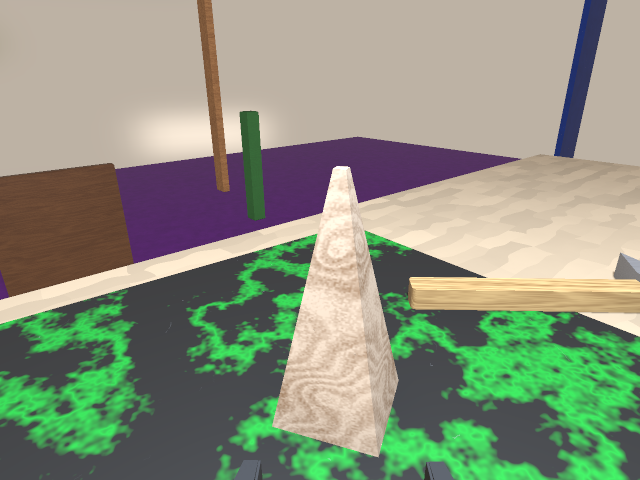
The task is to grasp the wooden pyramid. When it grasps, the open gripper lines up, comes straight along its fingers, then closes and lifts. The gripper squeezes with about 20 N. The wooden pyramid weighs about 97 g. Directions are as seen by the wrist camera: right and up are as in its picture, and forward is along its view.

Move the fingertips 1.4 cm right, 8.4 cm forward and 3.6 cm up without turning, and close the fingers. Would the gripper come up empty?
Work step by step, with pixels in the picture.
Open fingertips: [314, 299] and [407, 299]
Their height above the table: 7.1 cm
Way in: a finger hits the wooden pyramid at [314, 311].
Answer: Yes.

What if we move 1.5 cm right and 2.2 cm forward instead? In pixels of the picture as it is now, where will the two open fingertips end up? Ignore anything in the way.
[318, 434] and [453, 435]

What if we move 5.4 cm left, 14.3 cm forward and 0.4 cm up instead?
[208, 337] and [279, 337]

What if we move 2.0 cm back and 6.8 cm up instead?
[249, 226] and [447, 225]

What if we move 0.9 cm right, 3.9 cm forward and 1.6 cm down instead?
[302, 456] and [422, 457]
